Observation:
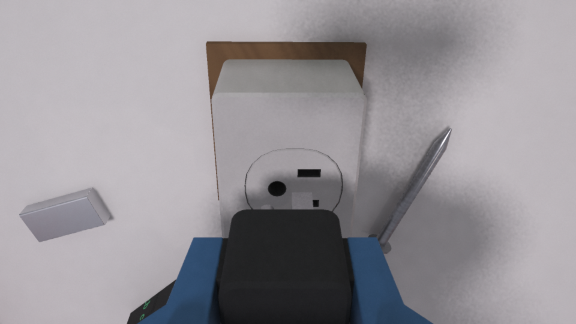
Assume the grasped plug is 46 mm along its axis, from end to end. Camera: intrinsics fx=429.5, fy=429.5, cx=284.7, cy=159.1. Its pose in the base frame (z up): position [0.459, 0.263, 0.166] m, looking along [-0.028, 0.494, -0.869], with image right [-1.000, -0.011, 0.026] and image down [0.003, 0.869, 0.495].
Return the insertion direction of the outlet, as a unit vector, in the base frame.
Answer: [0.00, 0.00, -1.00]
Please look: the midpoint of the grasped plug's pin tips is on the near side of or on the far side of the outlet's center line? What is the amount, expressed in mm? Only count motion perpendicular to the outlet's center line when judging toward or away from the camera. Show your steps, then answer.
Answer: Tip at [285, 209], outlet at [293, 188]
Gap along the axis ≈ 13.5 mm
Pushed straight in, it lands at [284, 186]
Its miss has a component of 2.7 px to the near side
Scale that way ≈ 2.39 px/mm
Offset = 2.7 / 2.39 = 1.1 mm
Answer: 1.1 mm to the near side
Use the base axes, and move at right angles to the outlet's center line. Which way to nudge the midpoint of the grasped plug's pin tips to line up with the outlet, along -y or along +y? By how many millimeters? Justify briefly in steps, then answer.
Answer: Move right ≈ 3.2 mm, along [-1.00, -0.07, 0.00]
Move to the far side ≈ 1.1 mm, along [-0.07, 1.00, 0.00]
y: 3.2 × -0.07 + 1.1 × 1.0 = 0.9 mm
Answer: 0.9 mm +y
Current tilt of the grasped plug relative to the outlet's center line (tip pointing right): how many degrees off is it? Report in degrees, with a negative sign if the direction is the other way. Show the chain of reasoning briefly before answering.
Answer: Tip at [285, 209]
30 mm back along its center line: [285, 279]
If it were straight, that would be at [288, 277]
The difference has a component of 3.4 px left
At about 3.81 px/mm, that's 3.4 / 3.81 = 0.9 mm
Its back end leans asin(0.9 / 30) = 2° that way, so its tip points right
Answer: 2
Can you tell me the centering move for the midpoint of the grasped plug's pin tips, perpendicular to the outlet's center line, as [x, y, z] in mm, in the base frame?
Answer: [-3.3, 0.9, 0.0]
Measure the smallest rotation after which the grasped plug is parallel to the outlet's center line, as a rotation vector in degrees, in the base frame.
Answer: [1, -2, 0]
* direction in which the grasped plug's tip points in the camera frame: [0.00, -0.51, 0.86]
